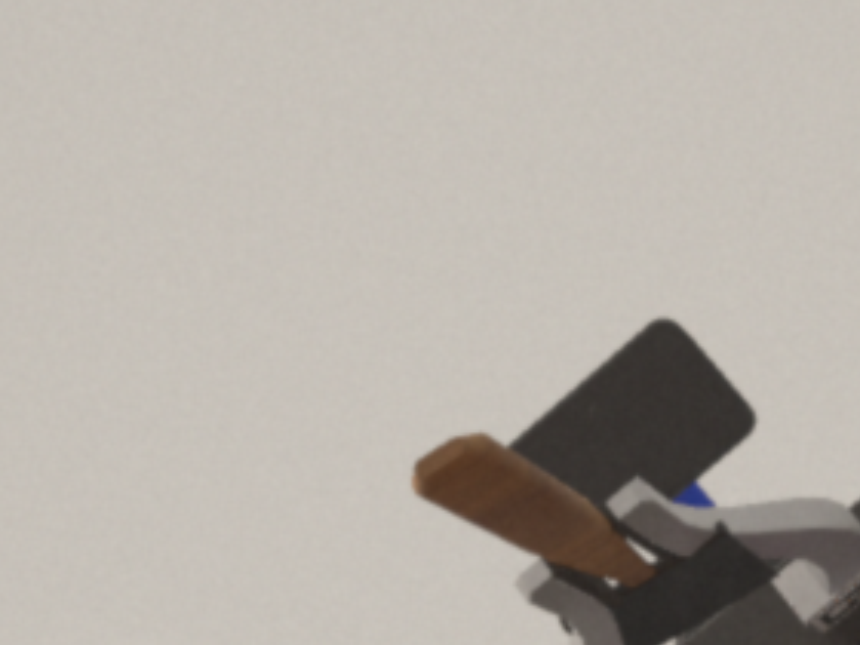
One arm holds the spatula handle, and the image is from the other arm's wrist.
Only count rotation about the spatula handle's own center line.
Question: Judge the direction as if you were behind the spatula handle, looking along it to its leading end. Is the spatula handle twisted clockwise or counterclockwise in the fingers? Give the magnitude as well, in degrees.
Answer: counterclockwise, 8 deg
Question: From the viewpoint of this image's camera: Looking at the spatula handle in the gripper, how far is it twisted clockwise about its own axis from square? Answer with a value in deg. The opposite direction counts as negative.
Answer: 8
